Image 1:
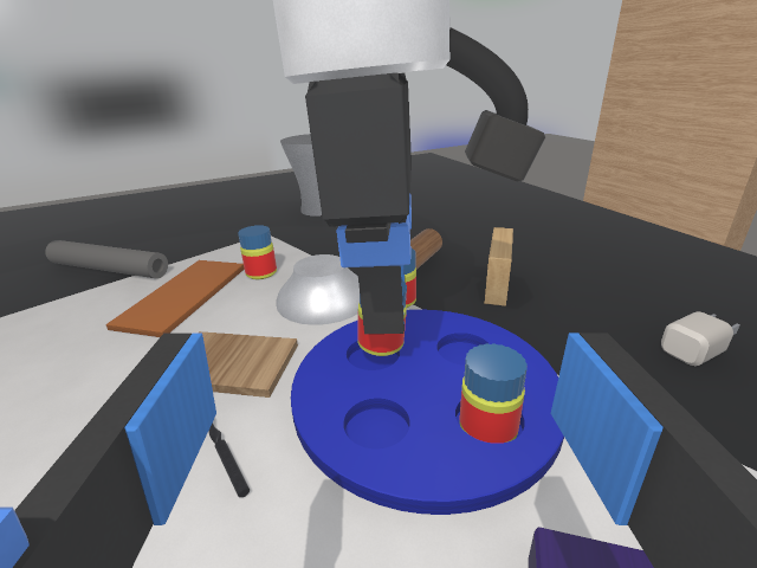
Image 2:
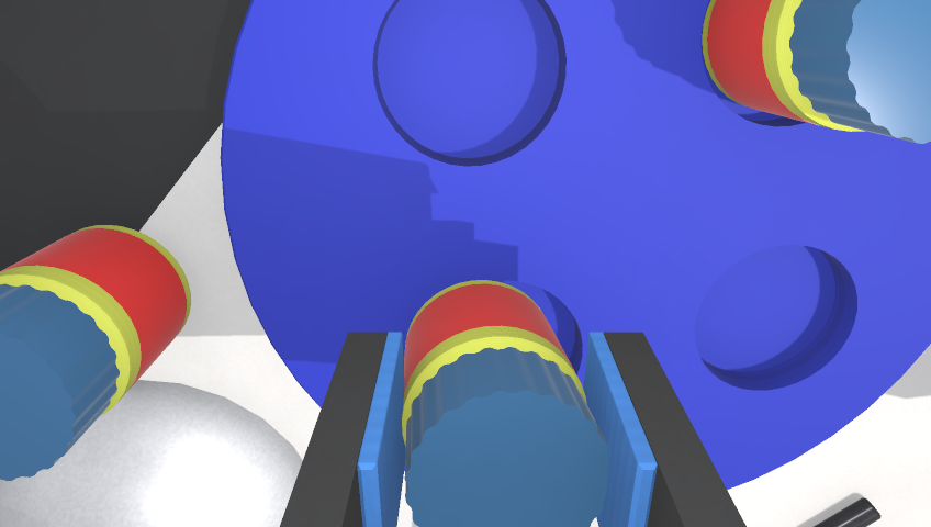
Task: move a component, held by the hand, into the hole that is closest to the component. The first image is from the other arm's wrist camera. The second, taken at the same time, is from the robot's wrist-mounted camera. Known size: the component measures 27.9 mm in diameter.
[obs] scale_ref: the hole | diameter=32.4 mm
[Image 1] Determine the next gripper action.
Swing the component's rear end 4° left and 3° away from the camera, pivoting on its leading end. Move the component 4.8 mm left and 4.6 mm toward the camera. Then push it straight in.
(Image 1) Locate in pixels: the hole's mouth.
(373,352)
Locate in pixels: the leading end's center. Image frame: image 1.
(380,343)
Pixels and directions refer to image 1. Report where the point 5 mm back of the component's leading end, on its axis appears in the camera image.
(380,336)
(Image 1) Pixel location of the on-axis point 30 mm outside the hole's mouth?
(370,310)
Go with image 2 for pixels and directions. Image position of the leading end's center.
(478,345)
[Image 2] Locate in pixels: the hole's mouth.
(502,354)
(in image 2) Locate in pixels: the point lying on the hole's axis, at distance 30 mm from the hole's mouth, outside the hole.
(519,454)
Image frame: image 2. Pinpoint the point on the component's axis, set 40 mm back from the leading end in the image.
(508,478)
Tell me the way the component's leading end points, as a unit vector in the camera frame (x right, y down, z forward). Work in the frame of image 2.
[-0.08, -0.29, 0.95]
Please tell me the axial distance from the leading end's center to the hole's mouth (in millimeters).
3.6 mm
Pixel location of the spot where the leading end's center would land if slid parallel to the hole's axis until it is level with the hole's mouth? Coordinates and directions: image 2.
(477,336)
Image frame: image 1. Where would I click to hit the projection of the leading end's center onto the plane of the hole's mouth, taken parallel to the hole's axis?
(380,347)
